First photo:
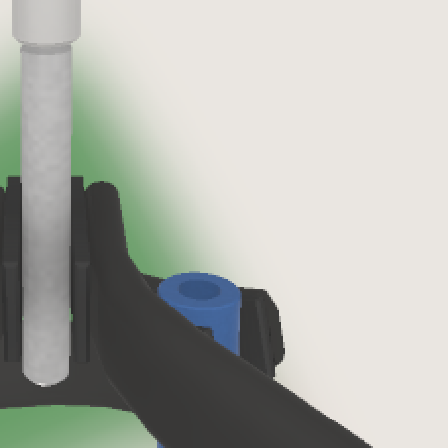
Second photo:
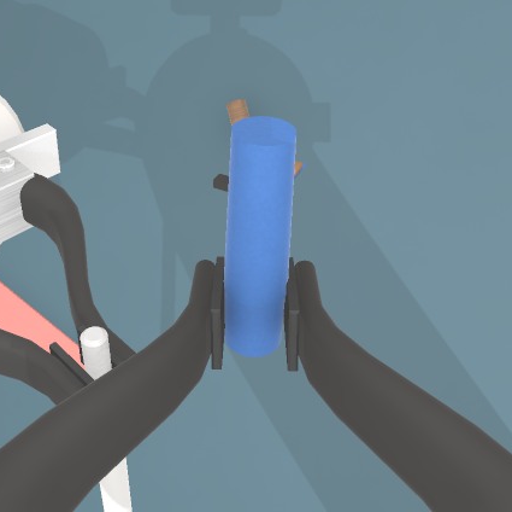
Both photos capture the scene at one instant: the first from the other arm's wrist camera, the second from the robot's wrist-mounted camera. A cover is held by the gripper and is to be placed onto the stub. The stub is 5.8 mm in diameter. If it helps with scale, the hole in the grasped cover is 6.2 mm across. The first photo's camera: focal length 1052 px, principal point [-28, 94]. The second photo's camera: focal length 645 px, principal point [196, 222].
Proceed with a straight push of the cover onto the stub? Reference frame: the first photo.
Not yet. Tilt the cover's back end 2 deg away from the viewer, pivoting on its leading end. Move the cover 20.0 mm to the left and 26.6 mm toward the viewer. Then push it straight on.
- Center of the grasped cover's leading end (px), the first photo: [199, 289]
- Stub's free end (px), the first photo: [45, 376]
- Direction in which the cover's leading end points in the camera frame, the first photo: [-0.03, -0.96, -0.28]
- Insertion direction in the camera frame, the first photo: [-0.02, -0.95, -0.32]
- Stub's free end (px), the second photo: [93, 333]
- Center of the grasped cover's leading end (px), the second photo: [252, 336]
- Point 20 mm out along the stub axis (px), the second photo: [83, 262]
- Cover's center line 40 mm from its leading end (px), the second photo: [261, 171]
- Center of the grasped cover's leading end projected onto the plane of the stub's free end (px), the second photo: [252, 340]
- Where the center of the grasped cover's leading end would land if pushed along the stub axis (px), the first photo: [199, 281]
